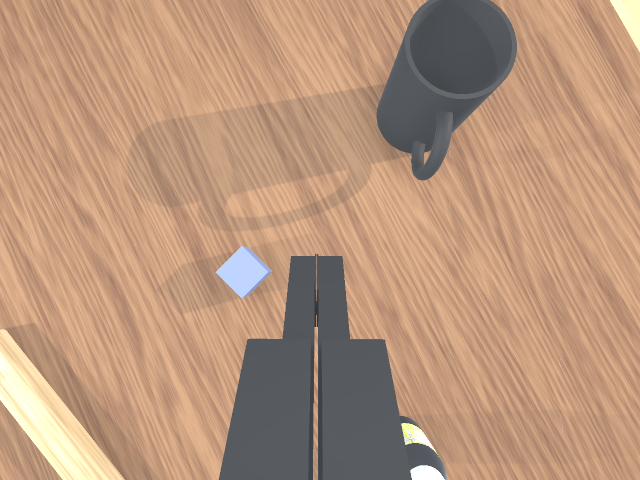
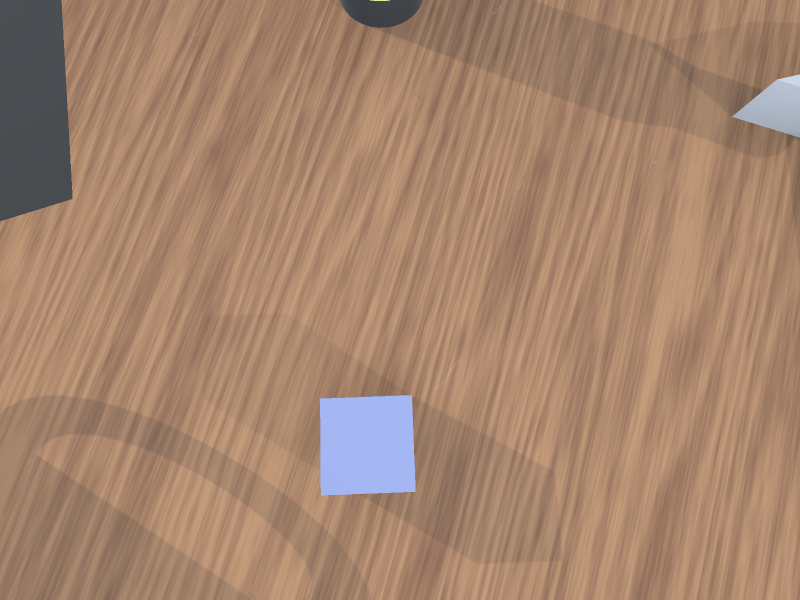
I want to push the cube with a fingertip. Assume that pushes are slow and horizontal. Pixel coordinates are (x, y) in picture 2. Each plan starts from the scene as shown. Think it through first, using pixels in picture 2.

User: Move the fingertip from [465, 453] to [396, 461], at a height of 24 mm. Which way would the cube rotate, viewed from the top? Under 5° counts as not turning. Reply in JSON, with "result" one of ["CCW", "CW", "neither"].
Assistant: Center of mass: [369, 439]
Looking along the push, its line passes 7 mm left of the center of mass.
Pushing on the left turns it clockwise.
Answer: {"result": "CW"}

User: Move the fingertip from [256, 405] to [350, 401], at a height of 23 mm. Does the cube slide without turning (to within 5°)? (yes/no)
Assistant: Center of mass: [369, 439]
Looking along the push, its line passes 13 mm left of the center of mass.
Pushing on the left turns it clockwise.
Answer: no

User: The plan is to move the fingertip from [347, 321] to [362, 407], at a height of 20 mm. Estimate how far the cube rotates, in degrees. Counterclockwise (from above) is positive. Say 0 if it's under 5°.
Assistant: Center of mass: [369, 439]
The line of the push goes through the center of mass.
That leaves almost no lever to turn it.
Answer: 0
